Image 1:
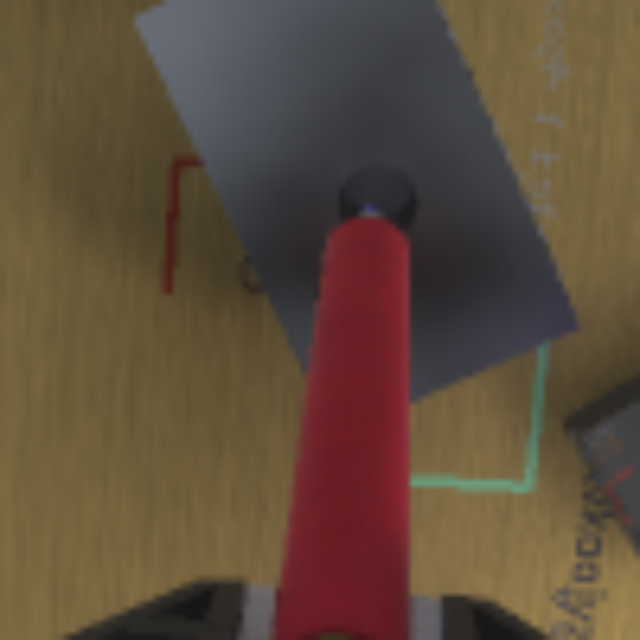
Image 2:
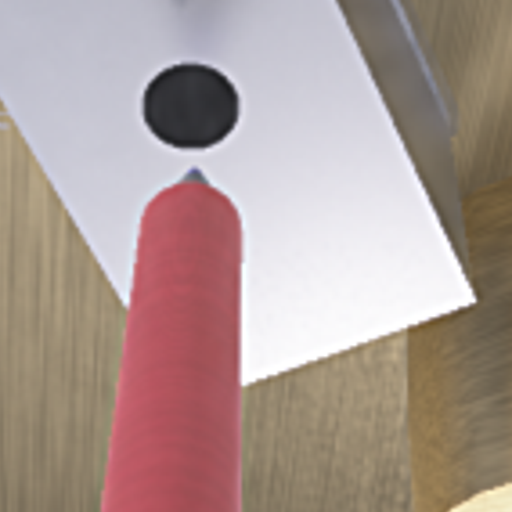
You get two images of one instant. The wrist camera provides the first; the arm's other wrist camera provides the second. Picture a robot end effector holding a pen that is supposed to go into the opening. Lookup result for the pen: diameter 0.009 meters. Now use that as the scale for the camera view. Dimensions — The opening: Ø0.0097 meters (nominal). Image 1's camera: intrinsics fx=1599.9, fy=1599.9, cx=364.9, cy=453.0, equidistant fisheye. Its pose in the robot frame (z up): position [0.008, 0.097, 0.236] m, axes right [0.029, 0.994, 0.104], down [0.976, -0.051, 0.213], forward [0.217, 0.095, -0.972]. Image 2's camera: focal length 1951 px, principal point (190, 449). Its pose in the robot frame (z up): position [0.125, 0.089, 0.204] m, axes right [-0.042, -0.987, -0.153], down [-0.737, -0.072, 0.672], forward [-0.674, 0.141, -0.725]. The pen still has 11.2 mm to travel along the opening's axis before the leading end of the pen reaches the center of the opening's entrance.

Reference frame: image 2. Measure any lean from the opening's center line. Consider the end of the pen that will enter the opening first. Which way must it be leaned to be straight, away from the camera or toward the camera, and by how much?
Toward the camera, 12°
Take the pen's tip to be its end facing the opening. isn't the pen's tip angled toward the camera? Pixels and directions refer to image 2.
no
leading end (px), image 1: (370, 209)
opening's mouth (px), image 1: (377, 202)
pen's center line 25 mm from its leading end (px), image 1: (364, 289)
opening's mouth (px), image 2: (190, 107)
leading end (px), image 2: (194, 171)
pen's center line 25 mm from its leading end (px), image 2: (187, 273)
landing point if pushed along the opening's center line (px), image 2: (197, 112)
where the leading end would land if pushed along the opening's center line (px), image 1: (372, 198)
